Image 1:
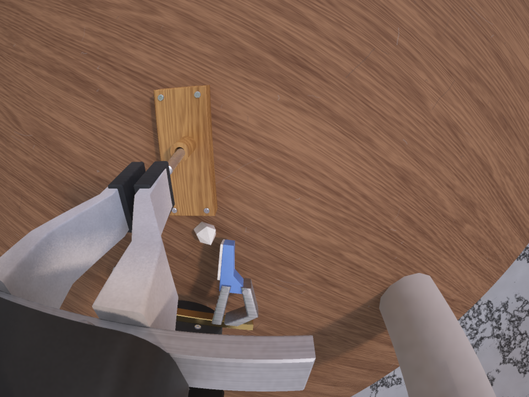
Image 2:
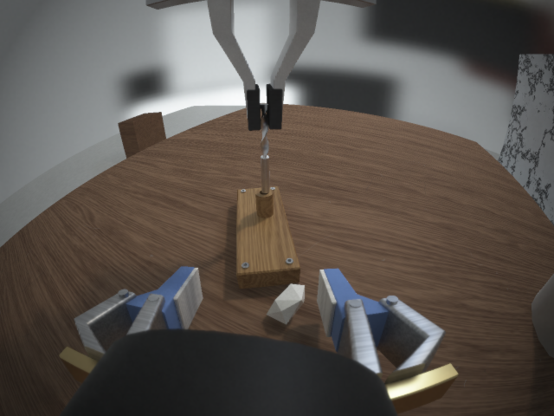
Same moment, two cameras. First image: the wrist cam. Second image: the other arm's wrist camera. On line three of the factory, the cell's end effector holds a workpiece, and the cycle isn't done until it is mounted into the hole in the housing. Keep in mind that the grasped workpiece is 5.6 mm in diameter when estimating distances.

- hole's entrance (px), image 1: (179, 152)
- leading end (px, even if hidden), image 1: (181, 152)
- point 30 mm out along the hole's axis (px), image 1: (163, 168)
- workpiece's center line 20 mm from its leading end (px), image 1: (171, 165)
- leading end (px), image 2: (265, 191)
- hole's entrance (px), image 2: (264, 192)
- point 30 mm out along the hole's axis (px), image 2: (262, 151)
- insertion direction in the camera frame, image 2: [0.01, 0.82, 0.57]
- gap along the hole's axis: 0.3 mm
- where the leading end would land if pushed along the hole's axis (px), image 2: (265, 192)
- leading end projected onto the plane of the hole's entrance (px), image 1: (181, 152)

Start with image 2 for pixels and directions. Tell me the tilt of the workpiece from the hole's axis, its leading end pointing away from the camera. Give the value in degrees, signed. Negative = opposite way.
+4.4

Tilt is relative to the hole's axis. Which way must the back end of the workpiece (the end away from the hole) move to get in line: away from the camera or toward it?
Away from the camera

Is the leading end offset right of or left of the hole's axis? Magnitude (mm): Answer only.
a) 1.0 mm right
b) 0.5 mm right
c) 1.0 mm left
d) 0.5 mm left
a

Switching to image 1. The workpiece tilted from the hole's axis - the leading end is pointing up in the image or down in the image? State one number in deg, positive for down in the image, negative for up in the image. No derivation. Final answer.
-4.4
